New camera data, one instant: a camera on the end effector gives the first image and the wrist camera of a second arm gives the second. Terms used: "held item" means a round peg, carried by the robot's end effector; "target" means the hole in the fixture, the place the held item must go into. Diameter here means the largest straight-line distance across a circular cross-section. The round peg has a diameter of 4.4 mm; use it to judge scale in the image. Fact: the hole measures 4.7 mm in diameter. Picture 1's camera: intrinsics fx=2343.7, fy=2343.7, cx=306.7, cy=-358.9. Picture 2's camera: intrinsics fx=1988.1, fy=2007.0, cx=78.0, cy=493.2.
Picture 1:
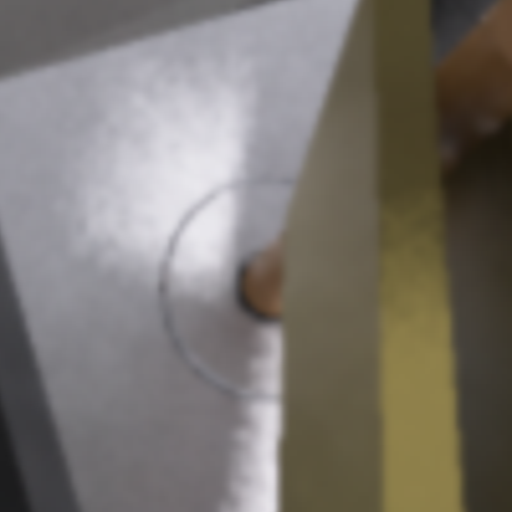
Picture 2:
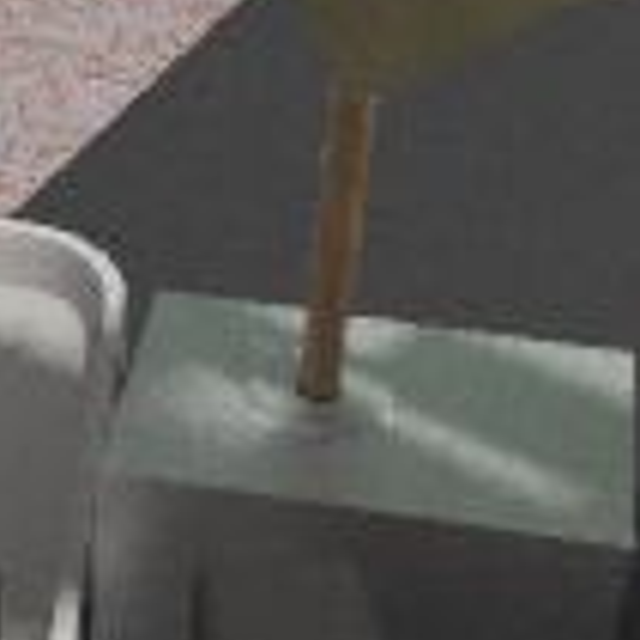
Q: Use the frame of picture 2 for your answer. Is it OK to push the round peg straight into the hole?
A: Yes. It's lined up and straight, so push it straight in.
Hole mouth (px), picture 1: (271, 285)
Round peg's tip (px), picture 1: (273, 283)
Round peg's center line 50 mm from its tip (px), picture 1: (443, 120)
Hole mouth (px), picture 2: (320, 385)
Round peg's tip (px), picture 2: (320, 383)
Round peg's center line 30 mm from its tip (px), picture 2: (349, 128)
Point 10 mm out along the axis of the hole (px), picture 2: (329, 305)
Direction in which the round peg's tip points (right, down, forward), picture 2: [-0.02, 0.78, 0.62]
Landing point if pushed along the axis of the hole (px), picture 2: (320, 385)
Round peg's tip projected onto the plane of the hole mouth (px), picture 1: (272, 284)
